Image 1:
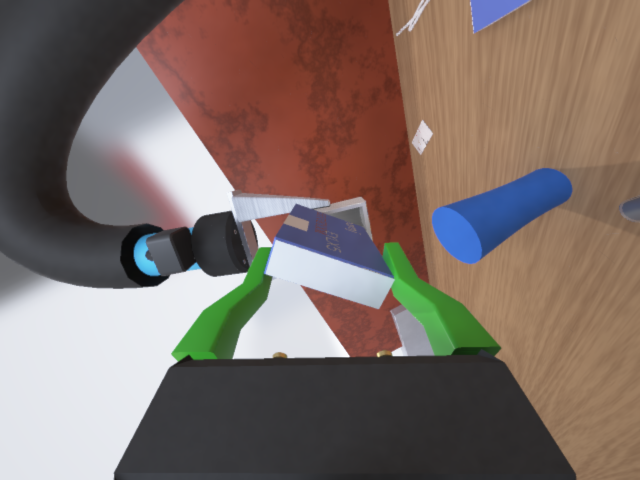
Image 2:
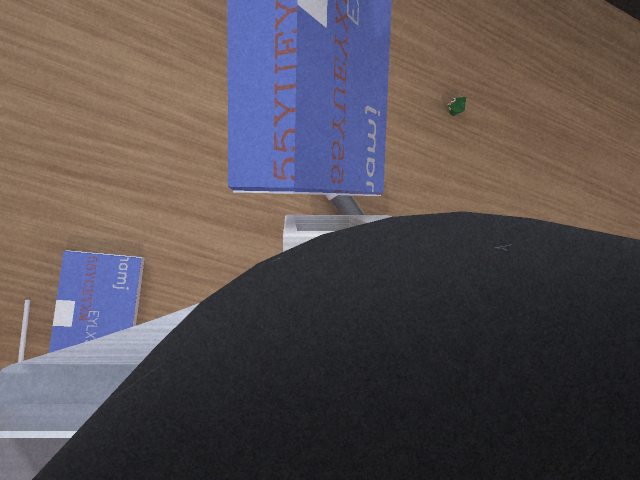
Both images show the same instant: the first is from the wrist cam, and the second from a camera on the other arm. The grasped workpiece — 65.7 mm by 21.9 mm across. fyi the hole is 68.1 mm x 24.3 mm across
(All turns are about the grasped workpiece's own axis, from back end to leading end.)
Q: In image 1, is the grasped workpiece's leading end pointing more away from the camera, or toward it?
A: Away
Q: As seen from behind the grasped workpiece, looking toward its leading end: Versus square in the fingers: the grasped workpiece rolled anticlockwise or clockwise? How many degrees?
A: 22.2 deg clockwise
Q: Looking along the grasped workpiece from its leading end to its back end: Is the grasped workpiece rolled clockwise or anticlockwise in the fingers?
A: Anticlockwise
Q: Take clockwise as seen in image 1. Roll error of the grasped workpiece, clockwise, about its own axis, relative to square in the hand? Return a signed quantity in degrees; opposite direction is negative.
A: 22.2
